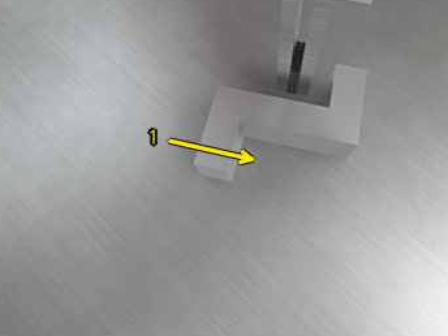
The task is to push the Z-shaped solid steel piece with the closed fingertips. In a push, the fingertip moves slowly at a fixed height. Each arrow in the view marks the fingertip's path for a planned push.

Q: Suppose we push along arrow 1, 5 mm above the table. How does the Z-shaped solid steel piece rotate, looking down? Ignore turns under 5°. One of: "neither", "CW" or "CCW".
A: CCW

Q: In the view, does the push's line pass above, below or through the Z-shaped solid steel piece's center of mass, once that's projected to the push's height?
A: Below it

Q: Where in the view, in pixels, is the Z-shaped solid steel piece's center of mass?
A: [284, 122]

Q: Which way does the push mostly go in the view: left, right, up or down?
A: right
